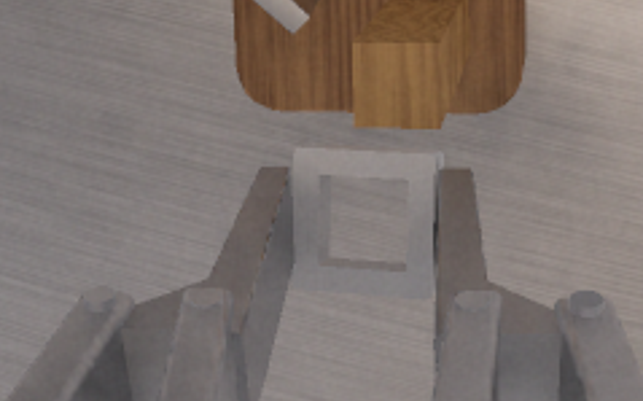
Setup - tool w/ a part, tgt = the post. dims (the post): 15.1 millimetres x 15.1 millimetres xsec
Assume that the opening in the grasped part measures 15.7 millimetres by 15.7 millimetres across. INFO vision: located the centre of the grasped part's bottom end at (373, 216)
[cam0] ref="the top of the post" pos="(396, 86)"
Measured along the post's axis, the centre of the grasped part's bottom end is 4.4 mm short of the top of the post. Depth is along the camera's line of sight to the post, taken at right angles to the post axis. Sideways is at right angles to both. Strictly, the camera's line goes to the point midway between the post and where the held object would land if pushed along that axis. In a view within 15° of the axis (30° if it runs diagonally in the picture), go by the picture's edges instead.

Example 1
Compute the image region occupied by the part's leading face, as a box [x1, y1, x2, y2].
[305, 142, 444, 290]

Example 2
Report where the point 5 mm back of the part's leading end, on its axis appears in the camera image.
(366, 221)

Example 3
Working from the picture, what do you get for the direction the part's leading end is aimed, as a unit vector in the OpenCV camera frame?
[0.19, -0.07, 0.98]

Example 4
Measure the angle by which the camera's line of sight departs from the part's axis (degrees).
18

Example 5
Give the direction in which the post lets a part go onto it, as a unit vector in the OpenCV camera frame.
[0.08, -0.25, 0.96]

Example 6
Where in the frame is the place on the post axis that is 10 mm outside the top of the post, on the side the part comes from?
(387, 100)

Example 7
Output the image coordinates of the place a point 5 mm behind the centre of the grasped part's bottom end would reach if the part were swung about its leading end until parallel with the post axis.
(369, 226)

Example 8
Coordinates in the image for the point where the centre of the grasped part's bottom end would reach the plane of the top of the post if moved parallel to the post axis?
(377, 208)

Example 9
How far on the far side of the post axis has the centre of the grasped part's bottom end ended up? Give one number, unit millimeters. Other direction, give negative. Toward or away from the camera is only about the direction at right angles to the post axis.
21.6

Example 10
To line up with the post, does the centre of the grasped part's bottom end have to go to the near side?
Yes

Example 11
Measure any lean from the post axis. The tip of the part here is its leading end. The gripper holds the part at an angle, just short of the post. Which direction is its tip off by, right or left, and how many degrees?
Right, 10 degrees

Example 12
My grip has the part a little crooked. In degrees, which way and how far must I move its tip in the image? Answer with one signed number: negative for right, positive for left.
10°

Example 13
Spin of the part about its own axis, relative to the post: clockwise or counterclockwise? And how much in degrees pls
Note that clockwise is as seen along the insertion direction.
1 degree clockwise

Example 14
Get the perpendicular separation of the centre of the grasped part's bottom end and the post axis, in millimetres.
22.6
